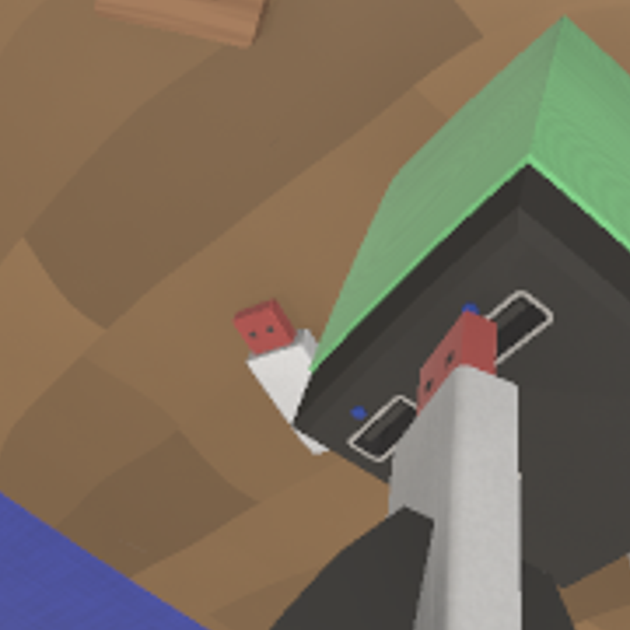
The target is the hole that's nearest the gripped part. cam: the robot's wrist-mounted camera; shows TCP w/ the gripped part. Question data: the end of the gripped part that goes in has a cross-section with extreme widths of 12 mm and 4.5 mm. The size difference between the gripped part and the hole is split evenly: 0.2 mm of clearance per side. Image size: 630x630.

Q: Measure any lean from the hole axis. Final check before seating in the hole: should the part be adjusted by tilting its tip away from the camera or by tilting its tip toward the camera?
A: It should be adjusted by tilting its tip 4° away from the camera.
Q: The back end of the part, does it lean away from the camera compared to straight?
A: Yes
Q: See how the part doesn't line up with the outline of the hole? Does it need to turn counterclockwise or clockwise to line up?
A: clockwise
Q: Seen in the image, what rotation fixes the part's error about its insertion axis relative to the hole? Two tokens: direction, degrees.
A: clockwise 10
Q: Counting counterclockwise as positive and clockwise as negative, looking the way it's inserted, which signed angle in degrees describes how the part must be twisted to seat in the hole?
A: -10°
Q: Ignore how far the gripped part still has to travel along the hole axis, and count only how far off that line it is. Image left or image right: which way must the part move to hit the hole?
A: Image right
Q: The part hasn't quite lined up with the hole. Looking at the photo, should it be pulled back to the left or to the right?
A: It should be pulled back to the right.
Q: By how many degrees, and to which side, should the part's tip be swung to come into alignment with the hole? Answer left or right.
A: 6 degrees, right
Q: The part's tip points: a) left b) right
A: a
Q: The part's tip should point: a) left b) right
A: b
